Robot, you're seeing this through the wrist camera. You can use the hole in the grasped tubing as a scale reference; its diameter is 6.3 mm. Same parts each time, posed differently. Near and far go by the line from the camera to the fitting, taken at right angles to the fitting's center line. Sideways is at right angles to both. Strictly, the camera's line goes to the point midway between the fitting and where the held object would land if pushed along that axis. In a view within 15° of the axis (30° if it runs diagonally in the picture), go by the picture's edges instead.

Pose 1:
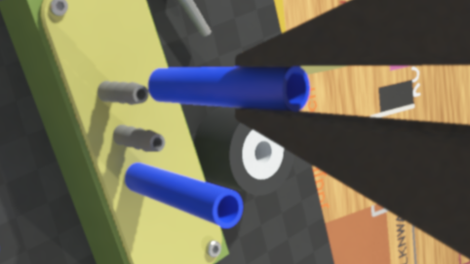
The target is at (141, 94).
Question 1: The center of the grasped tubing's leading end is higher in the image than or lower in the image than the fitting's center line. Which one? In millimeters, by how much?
higher, 2.6 mm
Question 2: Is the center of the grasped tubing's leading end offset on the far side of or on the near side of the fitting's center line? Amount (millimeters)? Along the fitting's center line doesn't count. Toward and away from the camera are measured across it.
far side, 4.1 mm
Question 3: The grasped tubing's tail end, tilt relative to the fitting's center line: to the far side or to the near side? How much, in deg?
far side, 7°
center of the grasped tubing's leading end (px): (159, 85)
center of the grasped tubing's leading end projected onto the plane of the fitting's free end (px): (155, 84)
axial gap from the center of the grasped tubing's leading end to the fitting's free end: 1.7 mm

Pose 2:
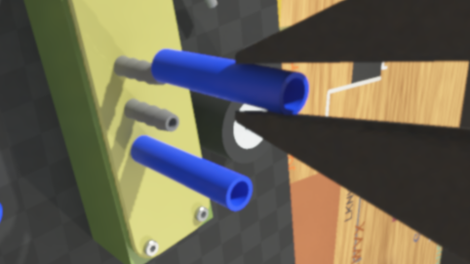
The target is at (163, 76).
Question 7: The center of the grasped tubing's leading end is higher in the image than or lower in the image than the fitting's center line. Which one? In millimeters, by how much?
higher, 2.7 mm
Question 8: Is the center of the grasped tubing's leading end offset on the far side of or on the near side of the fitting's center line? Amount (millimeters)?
near side, 0.9 mm
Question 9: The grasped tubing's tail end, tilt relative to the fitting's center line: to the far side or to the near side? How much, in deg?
0°
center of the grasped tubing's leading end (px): (163, 65)
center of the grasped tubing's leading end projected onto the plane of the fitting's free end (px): (163, 65)
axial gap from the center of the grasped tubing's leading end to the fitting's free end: 0.2 mm

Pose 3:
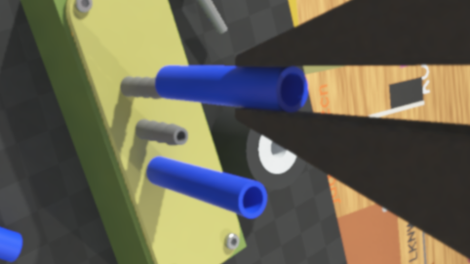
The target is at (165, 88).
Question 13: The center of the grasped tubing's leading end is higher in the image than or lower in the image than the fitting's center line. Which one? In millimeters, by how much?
higher, 1.7 mm
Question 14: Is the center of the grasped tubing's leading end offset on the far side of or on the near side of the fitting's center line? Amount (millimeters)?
near side, 0.8 mm
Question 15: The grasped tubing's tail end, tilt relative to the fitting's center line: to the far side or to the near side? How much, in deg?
far side, 1°
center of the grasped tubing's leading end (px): (167, 82)
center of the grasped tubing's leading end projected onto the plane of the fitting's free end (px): (163, 82)
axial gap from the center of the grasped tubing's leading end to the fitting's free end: 1.8 mm

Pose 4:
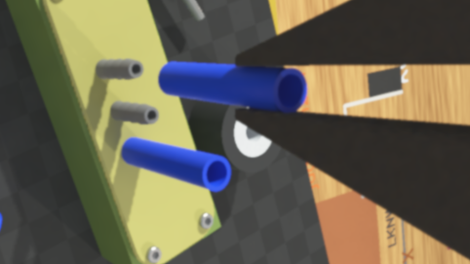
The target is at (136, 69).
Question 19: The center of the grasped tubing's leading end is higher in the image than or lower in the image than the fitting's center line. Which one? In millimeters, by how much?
lower, 2.3 mm
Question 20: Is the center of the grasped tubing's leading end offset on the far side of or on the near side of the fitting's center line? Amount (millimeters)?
far side, 4.4 mm
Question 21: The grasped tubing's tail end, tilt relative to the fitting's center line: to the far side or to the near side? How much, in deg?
near side, 1°
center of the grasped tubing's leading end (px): (171, 78)
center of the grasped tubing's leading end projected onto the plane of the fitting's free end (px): (150, 78)
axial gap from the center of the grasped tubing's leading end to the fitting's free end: 9.0 mm

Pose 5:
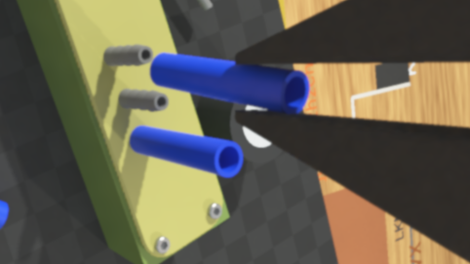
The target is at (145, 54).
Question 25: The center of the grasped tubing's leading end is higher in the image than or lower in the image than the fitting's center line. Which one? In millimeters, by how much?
lower, 3.8 mm
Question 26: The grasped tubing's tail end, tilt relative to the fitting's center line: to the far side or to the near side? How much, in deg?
far side, 6°
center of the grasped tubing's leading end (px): (161, 69)
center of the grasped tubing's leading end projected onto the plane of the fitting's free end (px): (146, 69)
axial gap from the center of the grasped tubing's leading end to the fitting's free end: 6.7 mm

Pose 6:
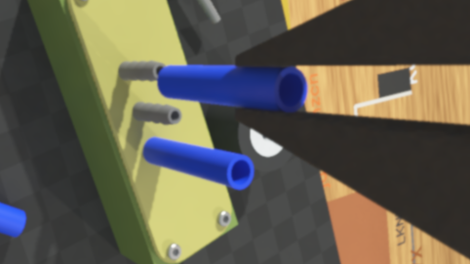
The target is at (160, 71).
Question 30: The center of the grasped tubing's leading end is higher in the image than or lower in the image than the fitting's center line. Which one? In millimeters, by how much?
lower, 2.7 mm
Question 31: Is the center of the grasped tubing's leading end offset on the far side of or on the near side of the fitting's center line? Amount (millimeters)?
near side, 4.2 mm
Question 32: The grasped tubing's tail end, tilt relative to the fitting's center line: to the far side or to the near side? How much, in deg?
0°
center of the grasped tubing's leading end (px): (170, 81)
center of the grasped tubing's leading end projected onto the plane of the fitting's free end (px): (147, 80)
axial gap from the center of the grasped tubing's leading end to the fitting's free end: 9.9 mm

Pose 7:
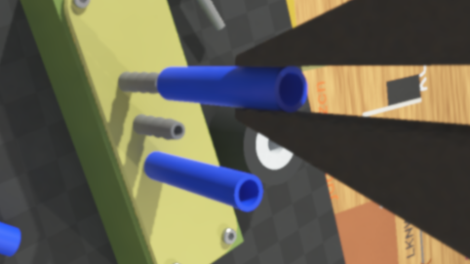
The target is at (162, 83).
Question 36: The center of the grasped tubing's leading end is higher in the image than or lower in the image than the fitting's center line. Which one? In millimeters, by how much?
0.0 mm
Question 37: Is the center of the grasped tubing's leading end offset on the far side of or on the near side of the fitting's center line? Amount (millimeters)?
0.0 mm
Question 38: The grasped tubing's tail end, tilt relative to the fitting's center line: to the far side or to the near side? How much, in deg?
0°
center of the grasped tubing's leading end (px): (169, 83)
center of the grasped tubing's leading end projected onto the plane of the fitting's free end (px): (162, 83)
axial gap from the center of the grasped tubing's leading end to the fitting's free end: 3.0 mm

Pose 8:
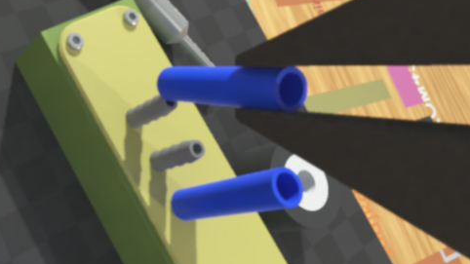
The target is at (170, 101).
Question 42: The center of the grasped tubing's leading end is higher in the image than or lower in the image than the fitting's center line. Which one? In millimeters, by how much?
higher, 3.9 mm
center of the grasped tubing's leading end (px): (169, 83)
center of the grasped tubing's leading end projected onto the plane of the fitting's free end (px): (166, 85)
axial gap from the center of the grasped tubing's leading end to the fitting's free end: 1.5 mm
